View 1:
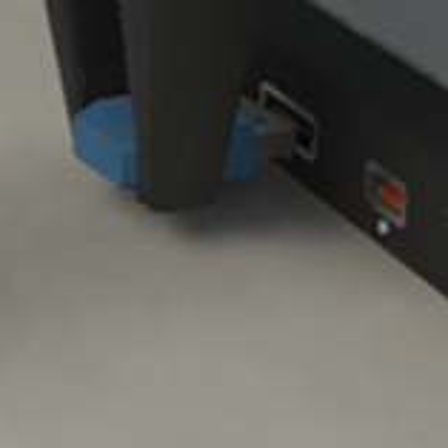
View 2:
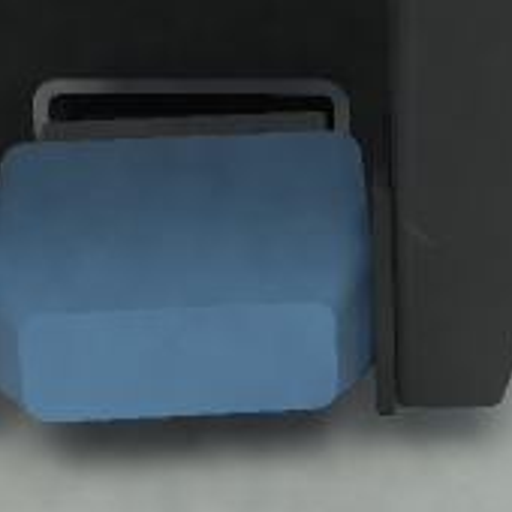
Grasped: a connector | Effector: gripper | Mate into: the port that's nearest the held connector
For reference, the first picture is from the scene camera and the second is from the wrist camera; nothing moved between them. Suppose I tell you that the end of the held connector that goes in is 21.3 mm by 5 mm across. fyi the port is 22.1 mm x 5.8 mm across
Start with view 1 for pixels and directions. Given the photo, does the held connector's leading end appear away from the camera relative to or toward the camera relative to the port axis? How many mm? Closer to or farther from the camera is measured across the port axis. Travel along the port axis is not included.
0 mm

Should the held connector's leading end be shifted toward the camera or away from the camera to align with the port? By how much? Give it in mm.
0 mm

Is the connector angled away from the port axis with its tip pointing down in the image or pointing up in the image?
Up

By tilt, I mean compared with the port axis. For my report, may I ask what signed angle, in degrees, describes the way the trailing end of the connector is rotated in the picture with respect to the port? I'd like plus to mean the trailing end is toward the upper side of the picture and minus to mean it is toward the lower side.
-1.8°

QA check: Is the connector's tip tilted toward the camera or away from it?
The tip is tilted 5.9° away from the camera.
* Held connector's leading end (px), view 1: (267,122)
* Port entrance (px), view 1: (287,121)
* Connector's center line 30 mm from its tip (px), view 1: (116,147)
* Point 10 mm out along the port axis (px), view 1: (235,127)
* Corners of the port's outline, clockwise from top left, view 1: (264,87), (314,124), (312,156), (262,118)
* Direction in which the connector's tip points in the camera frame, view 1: [0.91, -0.23, 0.35]
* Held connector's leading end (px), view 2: (185,146)
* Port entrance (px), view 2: (192,128)
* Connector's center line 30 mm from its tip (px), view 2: (180,333)
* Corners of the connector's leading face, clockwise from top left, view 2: (40,121), (325,110), (327,170), (46,182)
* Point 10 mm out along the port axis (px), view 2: (176,182)
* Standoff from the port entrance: 4 mm
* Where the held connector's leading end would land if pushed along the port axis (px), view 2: (191,125)
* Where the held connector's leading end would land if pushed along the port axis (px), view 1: (287,120)

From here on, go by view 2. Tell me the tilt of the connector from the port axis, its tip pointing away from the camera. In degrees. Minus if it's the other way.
2.3

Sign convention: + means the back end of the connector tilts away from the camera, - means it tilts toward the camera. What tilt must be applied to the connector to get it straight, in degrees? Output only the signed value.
+2.3
